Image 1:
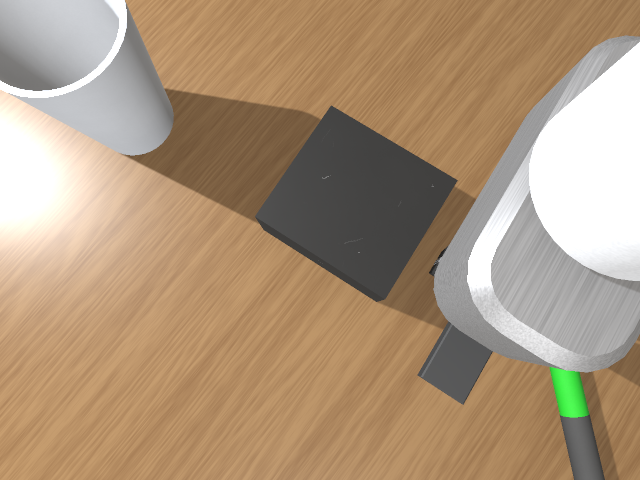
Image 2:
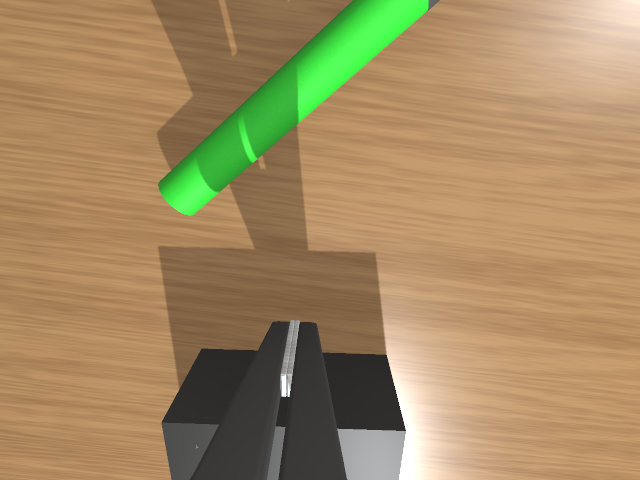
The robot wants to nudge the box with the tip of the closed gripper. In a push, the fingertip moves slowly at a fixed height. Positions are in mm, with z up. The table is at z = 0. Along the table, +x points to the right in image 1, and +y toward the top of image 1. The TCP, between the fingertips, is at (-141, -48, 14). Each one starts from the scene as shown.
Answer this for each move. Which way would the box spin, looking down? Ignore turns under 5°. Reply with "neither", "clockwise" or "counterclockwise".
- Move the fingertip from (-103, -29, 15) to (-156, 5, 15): counterclockwise
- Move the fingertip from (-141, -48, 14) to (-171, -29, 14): neither
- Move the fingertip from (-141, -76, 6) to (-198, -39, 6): clockwise
